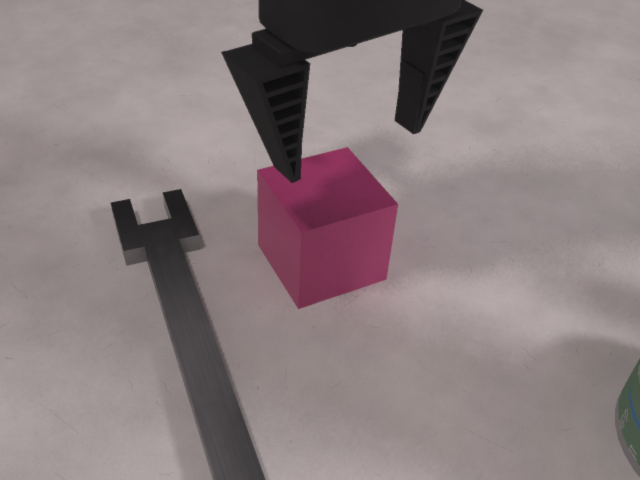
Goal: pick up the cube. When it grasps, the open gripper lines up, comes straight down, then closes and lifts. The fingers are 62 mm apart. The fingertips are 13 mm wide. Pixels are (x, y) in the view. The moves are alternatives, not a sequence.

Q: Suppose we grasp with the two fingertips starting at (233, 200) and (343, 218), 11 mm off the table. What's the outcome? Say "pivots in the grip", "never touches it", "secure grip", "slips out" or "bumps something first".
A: bumps something first

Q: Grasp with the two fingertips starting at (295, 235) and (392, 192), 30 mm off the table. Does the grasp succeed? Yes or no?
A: No

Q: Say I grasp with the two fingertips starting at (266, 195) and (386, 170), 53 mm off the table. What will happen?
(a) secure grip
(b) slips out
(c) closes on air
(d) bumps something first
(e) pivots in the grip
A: c
